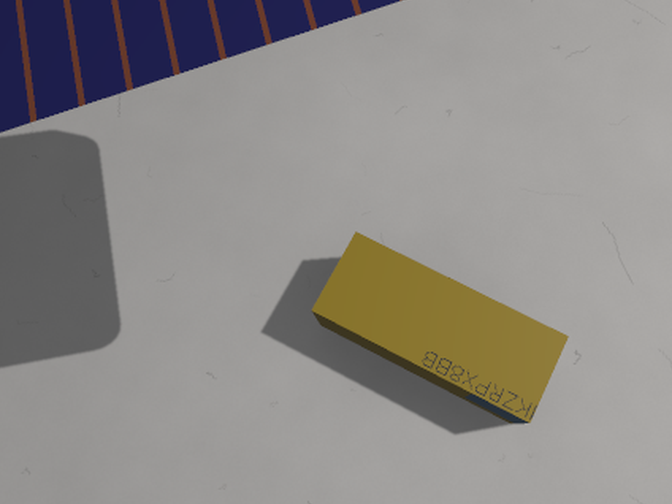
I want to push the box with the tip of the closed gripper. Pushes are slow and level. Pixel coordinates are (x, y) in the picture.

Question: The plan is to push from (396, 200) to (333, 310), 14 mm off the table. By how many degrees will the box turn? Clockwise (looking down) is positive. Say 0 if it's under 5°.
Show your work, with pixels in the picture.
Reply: In the picture, it goes mostly down.
The center of mass is at (435, 330).
The push's line passes left of the center of mass.
Pushing down, left of the center of mass, turns it counterclockwise.
Answer: -37
